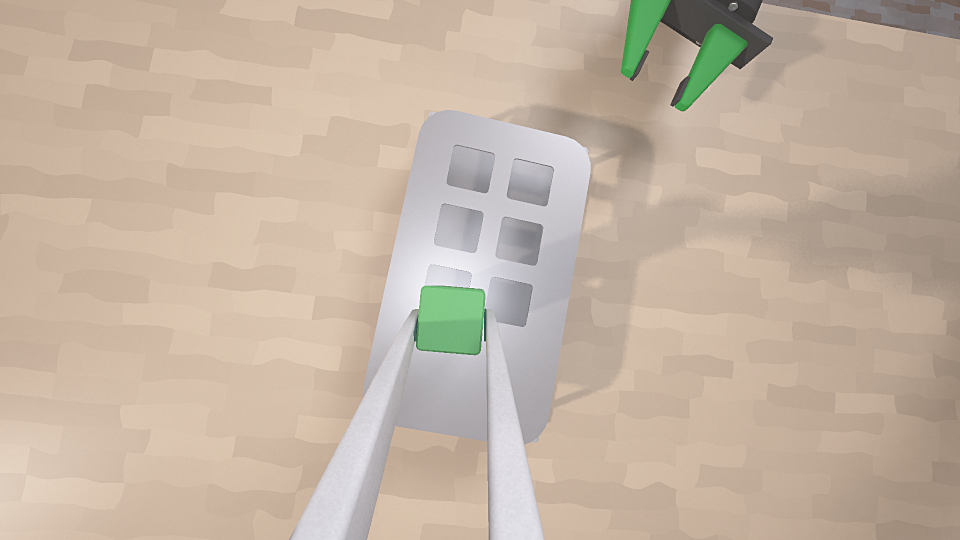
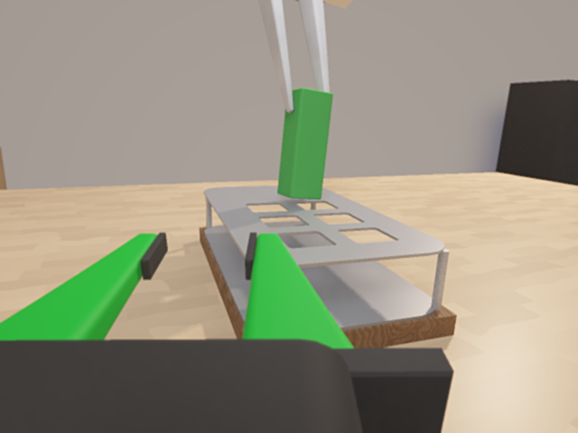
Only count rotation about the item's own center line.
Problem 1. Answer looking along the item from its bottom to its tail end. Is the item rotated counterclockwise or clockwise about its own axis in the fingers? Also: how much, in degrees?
5 degrees counterclockwise
